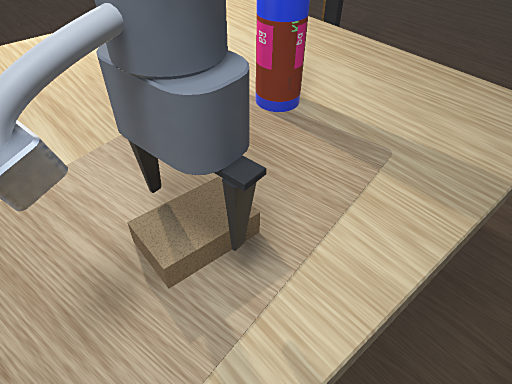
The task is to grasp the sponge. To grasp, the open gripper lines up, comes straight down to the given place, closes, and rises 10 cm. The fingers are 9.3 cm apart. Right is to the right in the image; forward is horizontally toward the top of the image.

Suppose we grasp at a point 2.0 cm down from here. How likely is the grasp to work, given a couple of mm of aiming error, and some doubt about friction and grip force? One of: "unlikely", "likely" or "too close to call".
likely
